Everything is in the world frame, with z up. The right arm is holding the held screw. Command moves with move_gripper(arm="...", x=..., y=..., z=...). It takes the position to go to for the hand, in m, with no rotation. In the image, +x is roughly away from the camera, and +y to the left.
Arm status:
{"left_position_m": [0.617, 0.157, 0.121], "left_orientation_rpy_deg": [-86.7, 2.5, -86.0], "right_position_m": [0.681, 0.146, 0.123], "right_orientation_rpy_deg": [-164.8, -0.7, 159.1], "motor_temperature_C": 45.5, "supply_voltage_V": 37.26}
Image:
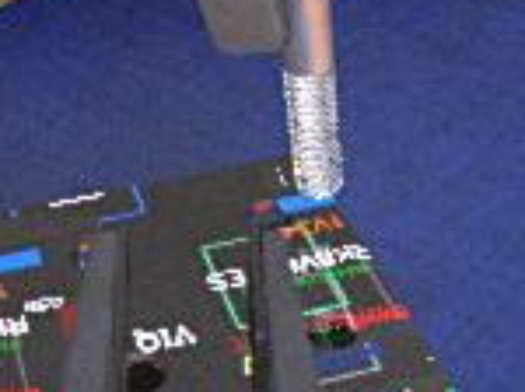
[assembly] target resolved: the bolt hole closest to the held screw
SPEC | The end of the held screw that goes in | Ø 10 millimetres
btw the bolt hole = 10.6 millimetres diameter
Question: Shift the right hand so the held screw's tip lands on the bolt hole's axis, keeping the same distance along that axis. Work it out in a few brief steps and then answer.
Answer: Now at [0.681, 0.146, 0.123]
Move by [-0.005, -0.003, 0.000]
x: 0.681 - 0.005 = 0.676
y: 0.146 - 0.003 = 0.143
z: 0.123 + 0.000 = 0.123
=> move_gripper(arm="right", x=0.676, y=0.143, z=0.123)
